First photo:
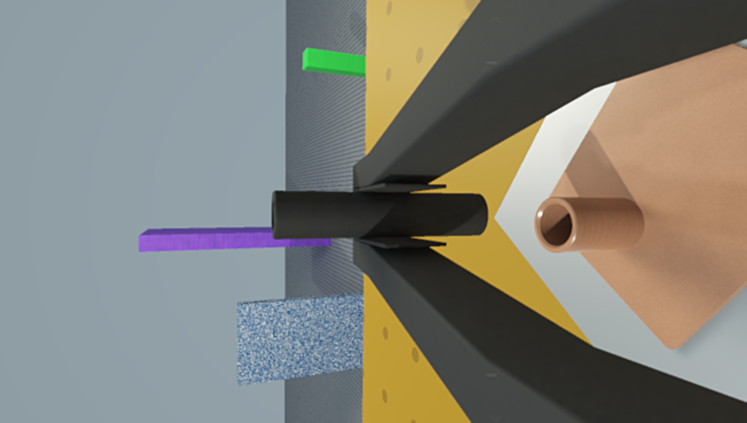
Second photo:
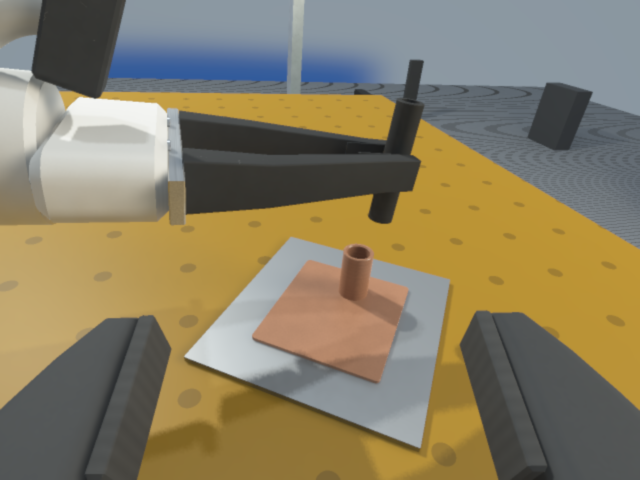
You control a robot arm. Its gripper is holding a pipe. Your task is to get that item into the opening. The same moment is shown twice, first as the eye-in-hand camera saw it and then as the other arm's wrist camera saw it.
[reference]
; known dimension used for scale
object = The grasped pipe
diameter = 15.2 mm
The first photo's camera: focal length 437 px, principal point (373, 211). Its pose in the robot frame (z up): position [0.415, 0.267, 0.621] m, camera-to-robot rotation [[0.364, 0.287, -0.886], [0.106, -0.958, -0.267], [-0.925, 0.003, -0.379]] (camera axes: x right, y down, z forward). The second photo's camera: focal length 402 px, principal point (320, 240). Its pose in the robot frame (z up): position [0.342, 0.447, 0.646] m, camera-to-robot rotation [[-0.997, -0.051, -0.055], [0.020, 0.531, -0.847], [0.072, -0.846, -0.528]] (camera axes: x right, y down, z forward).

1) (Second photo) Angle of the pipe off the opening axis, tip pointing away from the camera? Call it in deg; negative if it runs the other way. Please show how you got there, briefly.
If it were straight, the pipe would be seen about 62° from end-on
It's seen about 65° from end-on
Its tail end leans 65 - 62 = 3° further from the camera, so its tip points nearer to the camera
=> -3
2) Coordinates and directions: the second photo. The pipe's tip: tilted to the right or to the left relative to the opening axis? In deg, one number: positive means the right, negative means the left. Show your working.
Tip at (379, 218)
50 mm back along its center line: (400, 139)
If it were straight, that would be at (393, 139)
The difference has a component of 7.2 px to the right
At about 1.81 px/mm, that's 7.2 / 1.81 = 4.0 mm
Its tail end leans asin(4.0 / 50) = 5° that way, so its tip points to the left
=> -5
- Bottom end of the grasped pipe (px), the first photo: (476, 214)
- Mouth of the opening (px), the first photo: (553, 224)
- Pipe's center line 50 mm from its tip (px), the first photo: (339, 214)
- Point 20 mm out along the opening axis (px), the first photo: (508, 225)
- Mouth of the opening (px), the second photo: (358, 251)
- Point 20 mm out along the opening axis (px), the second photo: (362, 225)
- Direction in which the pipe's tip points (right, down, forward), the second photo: [-0.16, 0.85, 0.50]
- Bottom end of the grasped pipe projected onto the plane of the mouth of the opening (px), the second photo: (373, 253)
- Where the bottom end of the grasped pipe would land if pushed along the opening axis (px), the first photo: (535, 214)
